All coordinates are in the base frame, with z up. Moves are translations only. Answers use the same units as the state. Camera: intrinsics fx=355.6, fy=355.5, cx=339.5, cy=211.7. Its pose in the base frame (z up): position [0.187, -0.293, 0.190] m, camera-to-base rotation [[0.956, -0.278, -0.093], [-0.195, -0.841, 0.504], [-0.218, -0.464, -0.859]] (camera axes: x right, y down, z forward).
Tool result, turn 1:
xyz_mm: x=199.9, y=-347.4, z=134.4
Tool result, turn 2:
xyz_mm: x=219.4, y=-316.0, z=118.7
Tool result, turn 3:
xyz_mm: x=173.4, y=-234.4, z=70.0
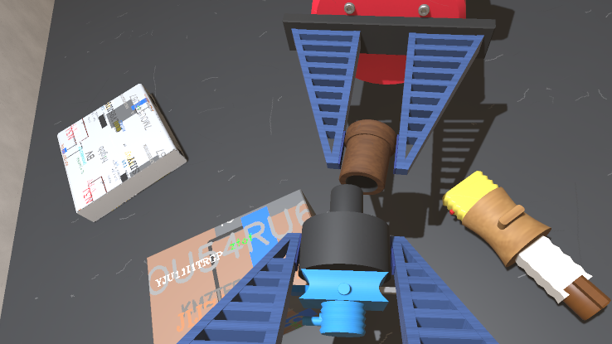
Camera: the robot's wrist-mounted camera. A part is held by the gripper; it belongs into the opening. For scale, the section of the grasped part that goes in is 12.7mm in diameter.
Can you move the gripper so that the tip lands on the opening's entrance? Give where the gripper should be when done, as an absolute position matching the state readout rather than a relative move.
x=179.6, y=-232.3, z=69.2
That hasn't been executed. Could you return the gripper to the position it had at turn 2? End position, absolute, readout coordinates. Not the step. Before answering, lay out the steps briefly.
Now at x=173.4, y=-234.4, z=70.0
Move by x=46.0, y=-81.6, z=48.7
x: 173.4 + 46.0 = 219.4
y: -234.4 - 81.6 = -316.0
z: 70.0 + 48.7 = 118.7
So: x=219.4, y=-316.0, z=118.7
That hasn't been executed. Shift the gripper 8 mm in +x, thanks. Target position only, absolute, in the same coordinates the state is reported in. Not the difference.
x=181.4, y=-234.4, z=70.0
